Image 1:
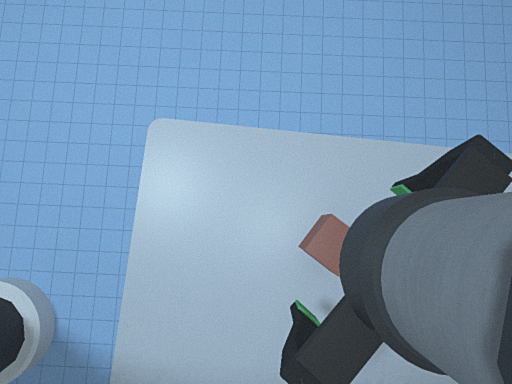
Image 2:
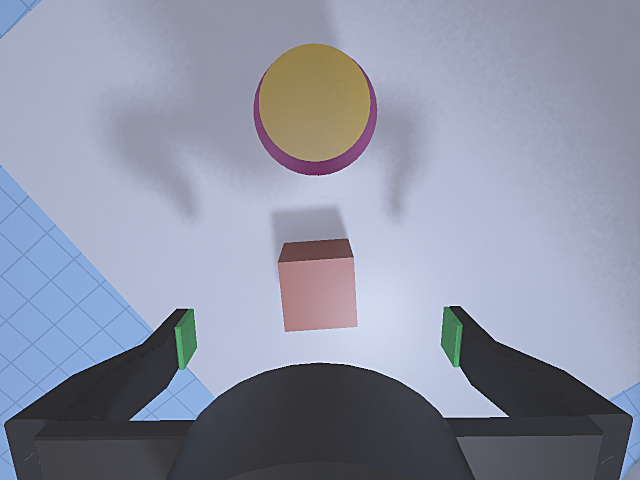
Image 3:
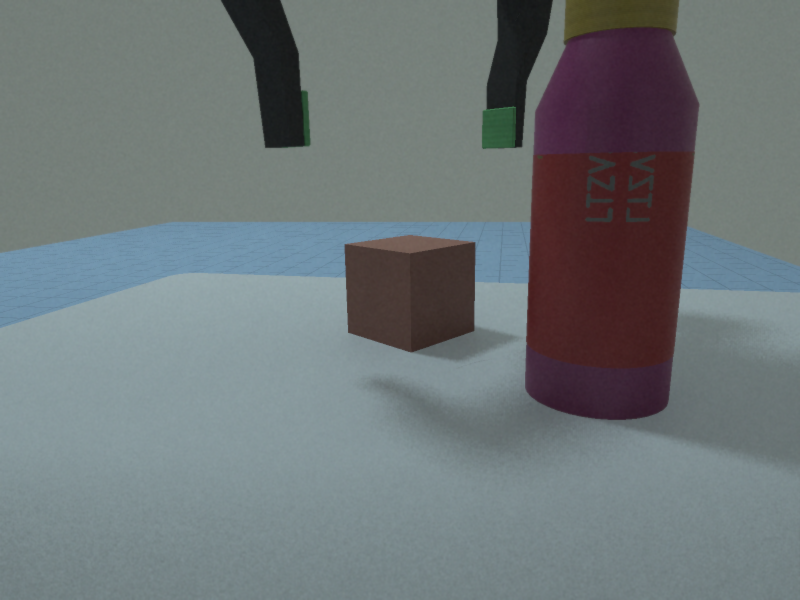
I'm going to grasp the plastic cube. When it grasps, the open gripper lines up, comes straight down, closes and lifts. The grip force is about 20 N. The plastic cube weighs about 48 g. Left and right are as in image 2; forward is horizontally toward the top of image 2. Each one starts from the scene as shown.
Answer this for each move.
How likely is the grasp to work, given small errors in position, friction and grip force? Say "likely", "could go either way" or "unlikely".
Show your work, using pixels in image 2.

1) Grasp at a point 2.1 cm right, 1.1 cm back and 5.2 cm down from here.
Open fingertips: (264, 302) and (449, 300)
Their height above the table: 2.3 cm
Way in: clear.
The fingers overlap it by 1.4 cm from their tips.
Width at the pads: 3.8 cm
Once gripped, the pads press on it head-on.
Weight: about 48 g
Center of mass: (318, 282), 1.1 cm horizontally from the middle of where it's gripped
The pads can hold that.
Answer: likely

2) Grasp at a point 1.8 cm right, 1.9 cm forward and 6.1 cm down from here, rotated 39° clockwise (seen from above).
Open fingertips: (276, 185) and (419, 295)
Their height above the table: 1.5 cm
Way in: clear.
The fingers overlap it by 2.3 cm from their tips.
They meet a corner or a slope.
That's too steep for friction to hold.
Answer: unlikely

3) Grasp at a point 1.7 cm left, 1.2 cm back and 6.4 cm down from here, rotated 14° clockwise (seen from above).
Open fingertips: (201, 274) and (372, 314)
Their height above the table: 1.2 cm
Way in: clear.
The fingers overlap it by 2.6 cm from their tips.
Width at the pads: 3.7 cm
Once gripped, the pads press on it head-on.
Weight: about 48 g
Center of mass: (318, 282), 1.5 cm horizontally from the middle of where it's gripped
The pads can hold that.
Answer: likely

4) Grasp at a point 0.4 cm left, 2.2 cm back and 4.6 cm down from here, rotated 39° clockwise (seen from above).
Open fingertips: (234, 269) and (382, 375)
Their height above the table: 2.9 cm
Way in: clear.
The fingers overlap it by 0.9 cm from their tips.
They meet a corner or a slope.
That's too steep for friction to hold.
Answer: unlikely

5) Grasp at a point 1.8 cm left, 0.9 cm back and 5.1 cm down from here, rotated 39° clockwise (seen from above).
Open fingertips: (208, 243) and (357, 350)
Their height above the table: 2.4 cm
Way in: clear.
The fingers overlap it by 1.3 cm from their tips.
They meet a corner or a slope.
That's too steep for friction to hold.
Answer: unlikely

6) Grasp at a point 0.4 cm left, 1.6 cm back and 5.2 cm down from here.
Open fingertips: (219, 309) and (403, 309)
Their height above the table: 2.3 cm
Way in: clear.
The fingers overlap it by 1.4 cm from their tips.
Width at the pads: 3.7 cm
Once gripped, the pads press on it head-on.
Weight: about 48 g
Center of mass: (318, 282), 1.5 cm horizontally from the middle of where it's gripped
The pads can hold that.
Answer: likely

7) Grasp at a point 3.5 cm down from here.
Open fingertips: (217, 294) and (420, 293)
Their height above the table: 4.0 cm
Way in: clear.
Between the pads: nothing. They close 0.2 cm short of it.
Answer: unlikely

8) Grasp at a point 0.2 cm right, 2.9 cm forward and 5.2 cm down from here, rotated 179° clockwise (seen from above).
Open fingertips: (224, 232) and (418, 227)
Their height above the table: 2.3 cm
Way in: clear.
Between the pads: nothing. They close 0.2 cm to the side of it.
Answer: unlikely
